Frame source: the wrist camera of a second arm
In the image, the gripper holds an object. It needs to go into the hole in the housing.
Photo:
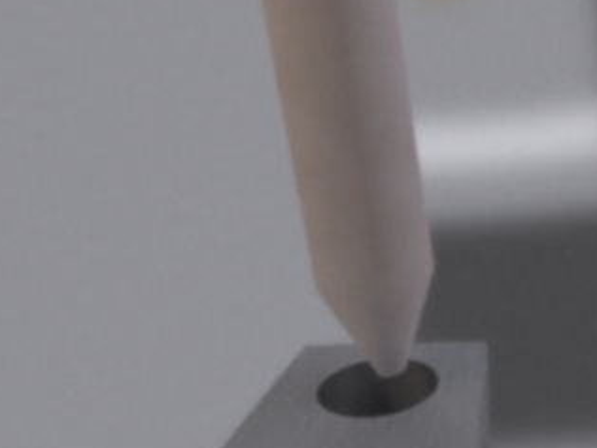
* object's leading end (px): (391, 369)
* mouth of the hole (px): (379, 384)
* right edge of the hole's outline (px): (438, 377)
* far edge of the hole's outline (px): (378, 358)
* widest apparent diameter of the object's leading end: 29 px
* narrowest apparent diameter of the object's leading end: 13 px
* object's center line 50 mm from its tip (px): (342, 70)
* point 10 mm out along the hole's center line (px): (375, 328)
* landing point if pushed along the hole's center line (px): (392, 381)
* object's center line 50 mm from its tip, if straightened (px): (376, 69)
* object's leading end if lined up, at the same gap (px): (378, 372)

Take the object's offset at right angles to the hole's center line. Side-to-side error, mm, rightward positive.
2 mm

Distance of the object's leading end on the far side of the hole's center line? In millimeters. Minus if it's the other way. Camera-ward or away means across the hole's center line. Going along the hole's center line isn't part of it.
1
